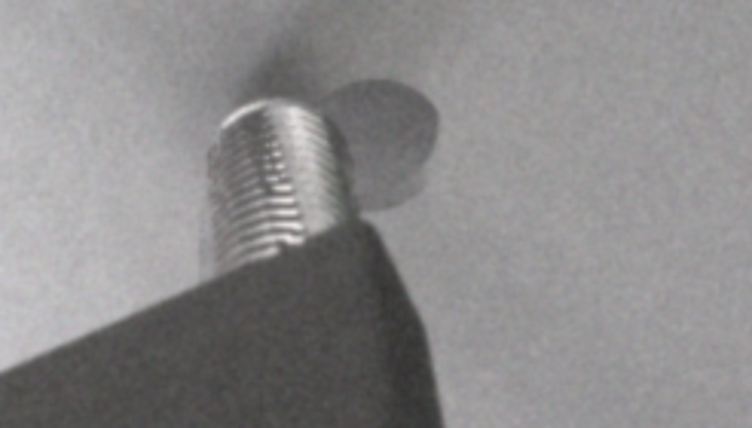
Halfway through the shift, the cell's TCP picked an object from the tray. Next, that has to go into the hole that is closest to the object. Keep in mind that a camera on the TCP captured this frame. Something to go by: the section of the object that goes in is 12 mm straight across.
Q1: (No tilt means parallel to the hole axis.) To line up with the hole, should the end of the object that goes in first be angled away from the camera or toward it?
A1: toward
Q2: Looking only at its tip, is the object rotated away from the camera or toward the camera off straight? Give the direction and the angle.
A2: Away from the camera, 8°
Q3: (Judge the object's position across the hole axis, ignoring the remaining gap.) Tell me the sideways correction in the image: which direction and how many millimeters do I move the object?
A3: Right, 7.5 mm
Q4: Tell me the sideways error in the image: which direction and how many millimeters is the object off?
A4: Left, 7.5 mm
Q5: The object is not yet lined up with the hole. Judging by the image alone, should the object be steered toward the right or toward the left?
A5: Toward the right
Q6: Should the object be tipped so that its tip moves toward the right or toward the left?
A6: Its tip should move toward the left.
